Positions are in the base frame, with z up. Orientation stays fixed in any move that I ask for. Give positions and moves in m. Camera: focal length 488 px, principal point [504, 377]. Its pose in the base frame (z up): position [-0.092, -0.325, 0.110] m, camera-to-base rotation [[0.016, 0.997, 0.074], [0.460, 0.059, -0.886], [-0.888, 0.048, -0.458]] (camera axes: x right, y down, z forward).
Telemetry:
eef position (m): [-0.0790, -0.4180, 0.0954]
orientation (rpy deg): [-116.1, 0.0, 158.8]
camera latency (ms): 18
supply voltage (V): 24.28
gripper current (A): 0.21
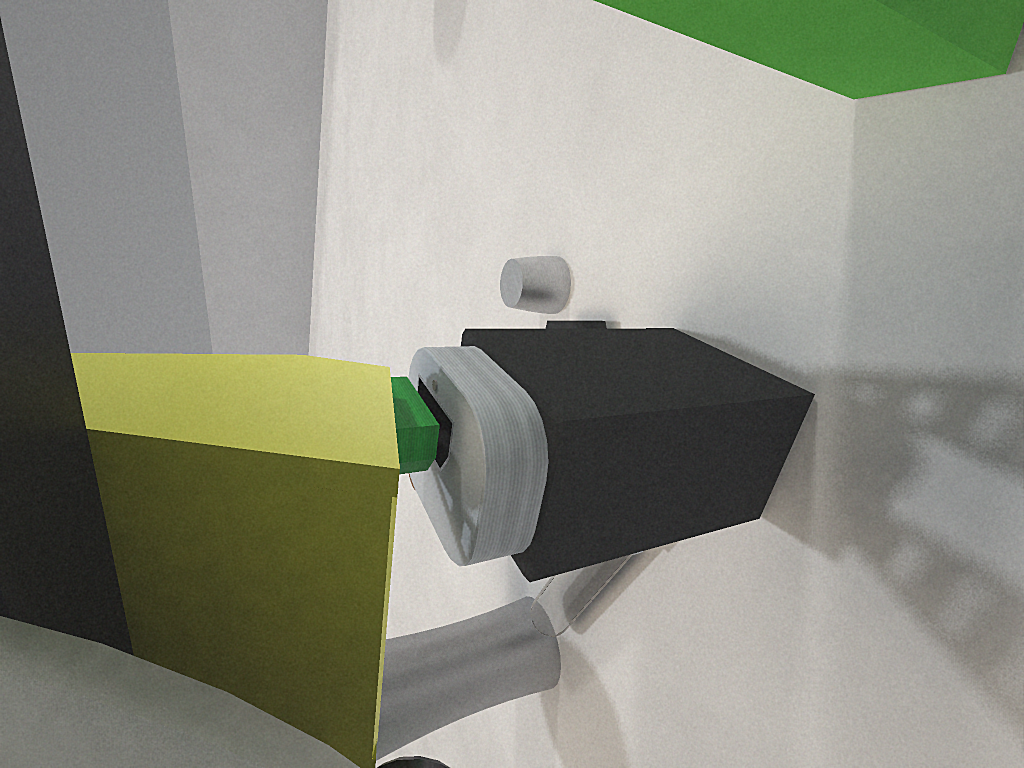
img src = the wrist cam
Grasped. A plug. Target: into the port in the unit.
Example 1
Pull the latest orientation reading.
[-116.1, 0.0, 158.8]
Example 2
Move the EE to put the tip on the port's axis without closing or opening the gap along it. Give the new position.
[-0.0782, -0.4218, 0.0954]
